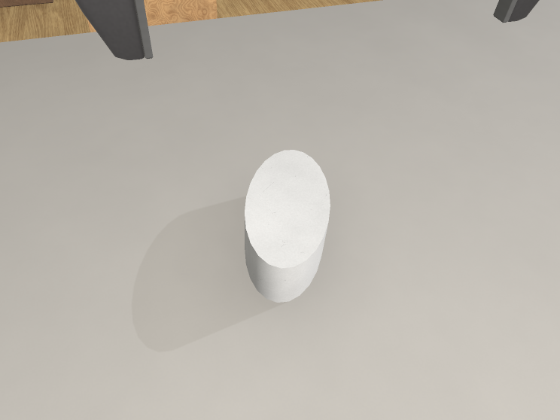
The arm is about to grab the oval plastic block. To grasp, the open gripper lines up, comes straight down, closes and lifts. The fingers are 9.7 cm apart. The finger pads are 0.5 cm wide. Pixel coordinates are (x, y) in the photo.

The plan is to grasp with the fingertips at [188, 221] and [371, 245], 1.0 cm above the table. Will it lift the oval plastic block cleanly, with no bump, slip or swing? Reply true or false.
true
